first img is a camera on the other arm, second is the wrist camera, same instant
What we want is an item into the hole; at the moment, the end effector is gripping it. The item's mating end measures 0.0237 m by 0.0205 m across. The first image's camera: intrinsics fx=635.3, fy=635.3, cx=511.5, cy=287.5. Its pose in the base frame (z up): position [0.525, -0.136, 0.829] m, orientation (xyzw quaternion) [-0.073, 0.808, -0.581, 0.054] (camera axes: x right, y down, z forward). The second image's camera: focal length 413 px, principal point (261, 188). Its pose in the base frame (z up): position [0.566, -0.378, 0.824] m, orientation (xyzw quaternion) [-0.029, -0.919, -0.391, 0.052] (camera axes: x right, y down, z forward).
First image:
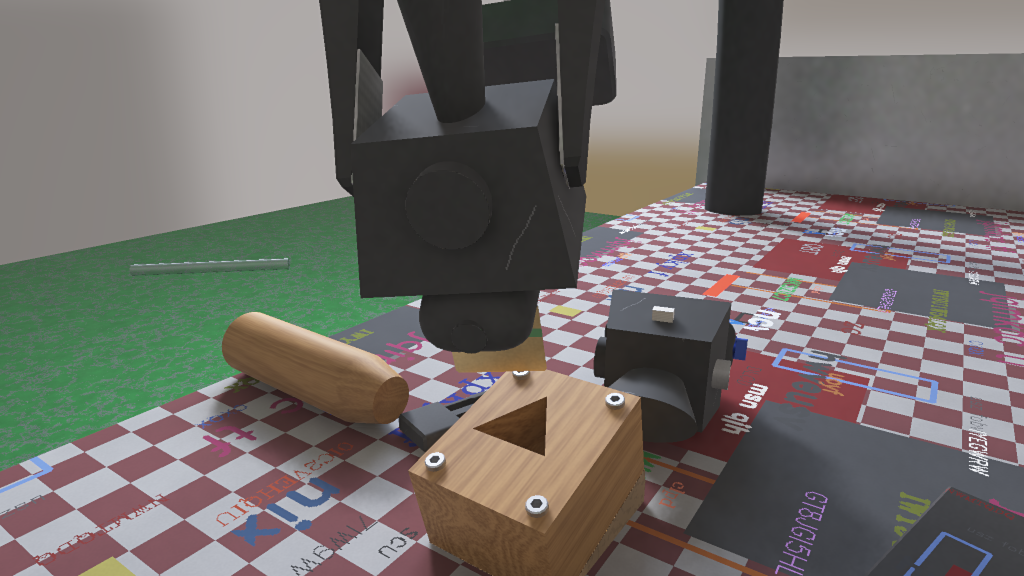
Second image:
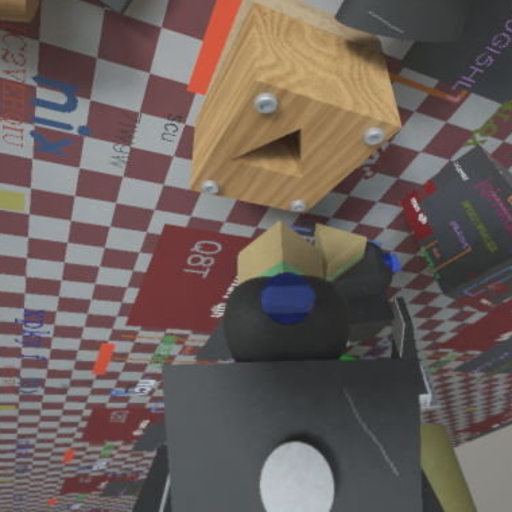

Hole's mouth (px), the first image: (521, 425)
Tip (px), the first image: (505, 356)
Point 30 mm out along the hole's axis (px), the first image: (506, 340)
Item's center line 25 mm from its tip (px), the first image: (490, 274)
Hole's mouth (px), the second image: (277, 156)
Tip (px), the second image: (279, 241)
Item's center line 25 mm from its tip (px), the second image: (284, 337)
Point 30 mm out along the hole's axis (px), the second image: (282, 249)
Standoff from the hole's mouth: 26.6 mm
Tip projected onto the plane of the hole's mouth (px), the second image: (275, 161)
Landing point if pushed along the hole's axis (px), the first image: (518, 431)
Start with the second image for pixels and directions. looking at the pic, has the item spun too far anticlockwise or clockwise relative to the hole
anticlockwise
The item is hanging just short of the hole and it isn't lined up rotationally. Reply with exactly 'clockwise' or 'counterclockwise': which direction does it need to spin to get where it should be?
clockwise
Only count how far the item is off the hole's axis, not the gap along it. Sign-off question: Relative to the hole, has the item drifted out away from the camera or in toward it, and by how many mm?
Out away from the camera, 2.4 mm
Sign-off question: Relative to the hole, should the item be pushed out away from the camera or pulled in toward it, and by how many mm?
In toward the camera, 2.4 mm
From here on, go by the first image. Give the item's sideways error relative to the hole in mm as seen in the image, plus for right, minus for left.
-1.0 mm
